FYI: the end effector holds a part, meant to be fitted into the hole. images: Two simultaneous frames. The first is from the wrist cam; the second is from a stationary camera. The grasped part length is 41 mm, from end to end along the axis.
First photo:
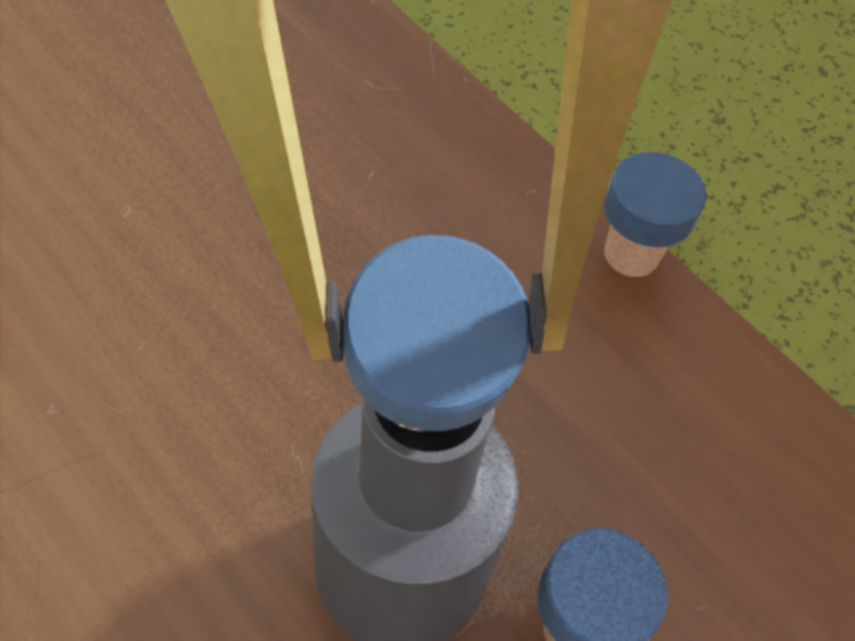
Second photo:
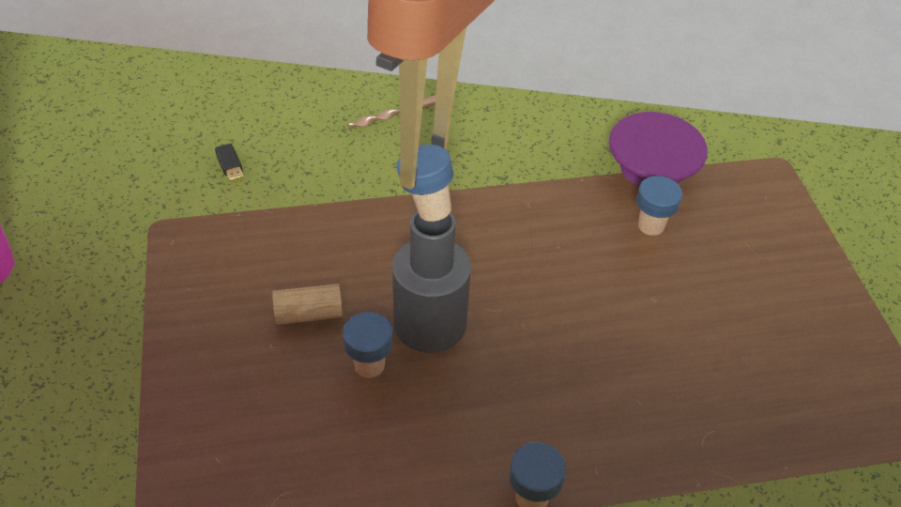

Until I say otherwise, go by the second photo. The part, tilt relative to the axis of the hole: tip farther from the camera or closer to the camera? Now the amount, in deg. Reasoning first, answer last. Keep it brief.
Tip at [435, 210]
30 mm back along its center line: [426, 174]
If it were straight, that would be at [436, 177]
The difference has a component of 3.6 px farther from the camera
At about 1.1 px/mm, that's 3.6 / 1.1 = 3.3 mm
Its rear end leans asin(3.3 / 30) = 6° that way, so its tip points closer to the camera
So: 6 degrees closer

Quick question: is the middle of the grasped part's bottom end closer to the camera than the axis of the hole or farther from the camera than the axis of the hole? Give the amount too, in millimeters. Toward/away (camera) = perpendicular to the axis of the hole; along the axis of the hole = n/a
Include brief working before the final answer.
The second photo: tip at [435, 210], hole at [432, 221]
The first photo: tip at [421, 381], hole at [429, 401]
Let g be the gap along the axis, d the offset away from the second photo's camera, and s the offset to the right in the second photo
s ≈ 1.2 mm
In the second photo it looks 7.5 mm out along the axis: 0.69 g + 0.73 d = 7.5
In the first photo it looks 3.9 mm out along the axis: 0.48 g - 0.53 d + 0.7 s = 3.9
Solving: g = 8.7 mm, d = 2.1 mm
So: 2.1 mm farther

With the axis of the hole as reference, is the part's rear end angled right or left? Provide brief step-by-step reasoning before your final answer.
Tip at [435, 210]
30 mm back along its center line: [426, 174]
If it were straight, that would be at [436, 177]
The difference has a component of 9.9 px left
At about 1.58 px/mm, that's 9.9 / 1.58 = 6.3 mm
Its rear end leans asin(6.3 / 30) = 12° that way, so its tip points right
So: Left
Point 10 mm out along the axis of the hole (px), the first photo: [432, 379]
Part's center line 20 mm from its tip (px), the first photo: [428, 355]
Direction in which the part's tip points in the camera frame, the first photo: [-0.08, 0.33, 0.94]
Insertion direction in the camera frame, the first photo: [-0.08, 0.55, 0.83]
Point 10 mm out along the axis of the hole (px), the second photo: [433, 211]
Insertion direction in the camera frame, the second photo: [-0.03, 0.66, 0.75]
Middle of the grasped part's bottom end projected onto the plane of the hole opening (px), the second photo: [434, 219]
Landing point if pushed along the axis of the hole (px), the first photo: [418, 400]
